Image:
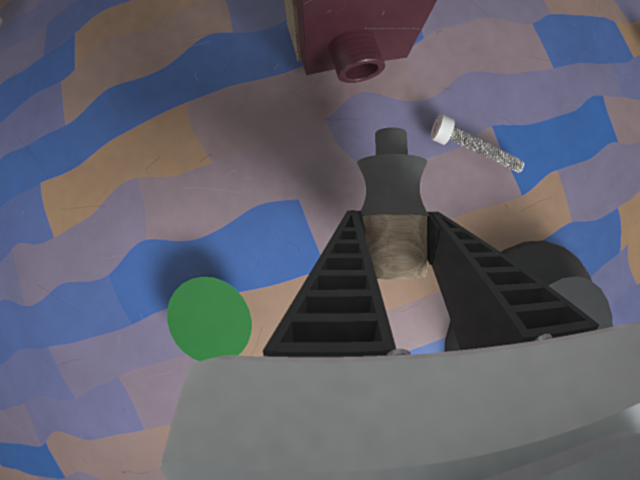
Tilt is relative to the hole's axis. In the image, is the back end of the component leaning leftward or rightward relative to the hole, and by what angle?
Leftward, 13.4°
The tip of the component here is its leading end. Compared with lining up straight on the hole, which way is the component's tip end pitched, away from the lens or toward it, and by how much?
Away from the lens, 4.9°
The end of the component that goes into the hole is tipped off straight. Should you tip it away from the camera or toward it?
toward
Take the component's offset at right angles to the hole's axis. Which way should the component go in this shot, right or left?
It should go left.
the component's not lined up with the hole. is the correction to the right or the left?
to the left
